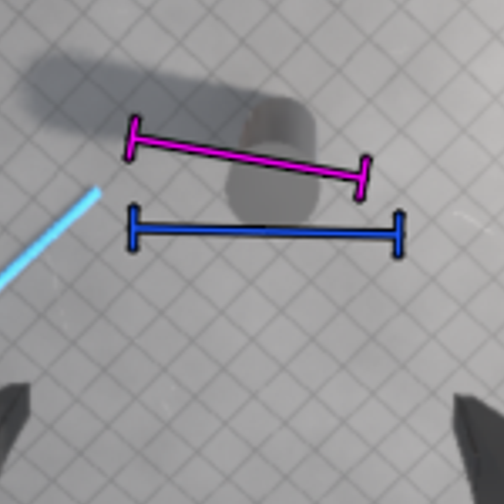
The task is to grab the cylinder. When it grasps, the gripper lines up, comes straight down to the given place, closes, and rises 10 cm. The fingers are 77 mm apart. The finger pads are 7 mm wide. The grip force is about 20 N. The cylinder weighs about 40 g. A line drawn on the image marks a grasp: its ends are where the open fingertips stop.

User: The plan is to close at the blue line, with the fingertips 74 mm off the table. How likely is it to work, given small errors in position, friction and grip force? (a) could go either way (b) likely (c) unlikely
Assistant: c
